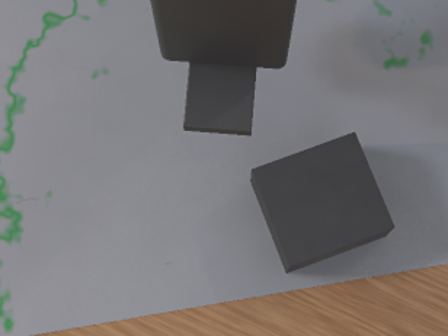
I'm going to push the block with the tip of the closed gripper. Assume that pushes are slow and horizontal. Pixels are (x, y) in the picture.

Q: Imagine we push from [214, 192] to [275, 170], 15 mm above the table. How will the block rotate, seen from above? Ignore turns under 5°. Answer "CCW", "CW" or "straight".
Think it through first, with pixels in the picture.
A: In the picture, it goes mostly right.
The center of mass is at [320, 203].
The push's line passes above the center of mass.
Pushing right, above the center of mass, turns it clockwise.
Answer: CW
